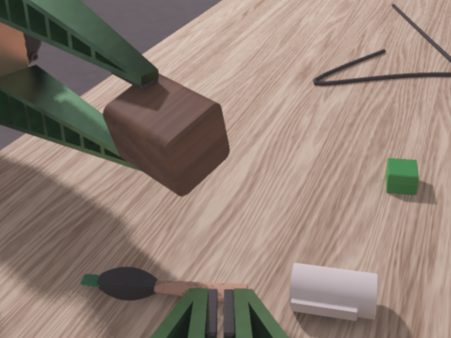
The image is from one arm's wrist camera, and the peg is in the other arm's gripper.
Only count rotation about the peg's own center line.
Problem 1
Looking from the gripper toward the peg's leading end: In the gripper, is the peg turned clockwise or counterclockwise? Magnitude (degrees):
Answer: 16° clockwise

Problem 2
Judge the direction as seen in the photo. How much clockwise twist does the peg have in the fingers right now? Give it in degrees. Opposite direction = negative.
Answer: -16
